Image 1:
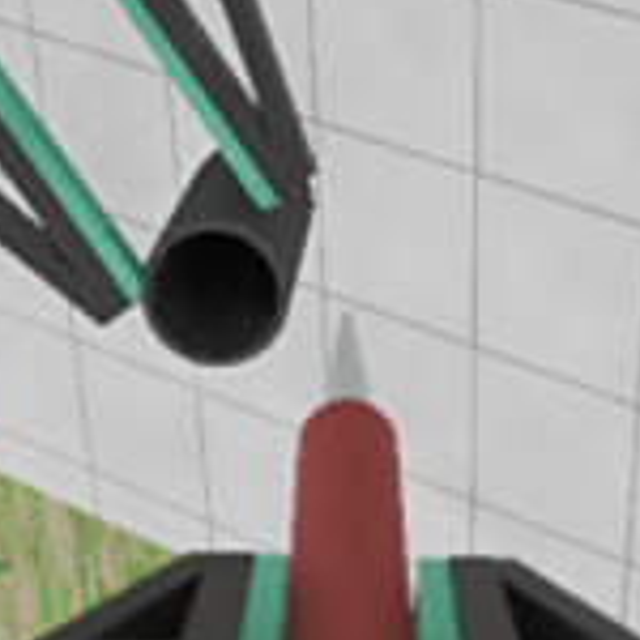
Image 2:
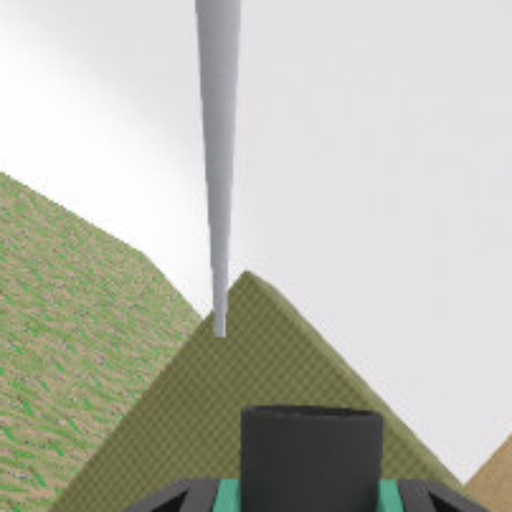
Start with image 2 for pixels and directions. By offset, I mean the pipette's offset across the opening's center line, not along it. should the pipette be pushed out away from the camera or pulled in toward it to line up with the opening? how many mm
pulled in toward the camera, 8.8 mm

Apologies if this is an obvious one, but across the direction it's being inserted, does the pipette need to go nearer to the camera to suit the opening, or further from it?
nearer

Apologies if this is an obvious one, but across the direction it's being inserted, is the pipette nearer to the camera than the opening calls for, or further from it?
further

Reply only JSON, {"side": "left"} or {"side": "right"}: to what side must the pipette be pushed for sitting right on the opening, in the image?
{"side": "right"}

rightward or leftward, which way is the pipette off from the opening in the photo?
leftward

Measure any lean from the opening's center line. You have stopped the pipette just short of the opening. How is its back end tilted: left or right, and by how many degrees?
Left, 2.1°

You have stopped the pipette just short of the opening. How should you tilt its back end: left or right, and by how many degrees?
Right, 2.1°

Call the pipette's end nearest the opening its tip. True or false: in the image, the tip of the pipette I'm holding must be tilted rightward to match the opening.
False
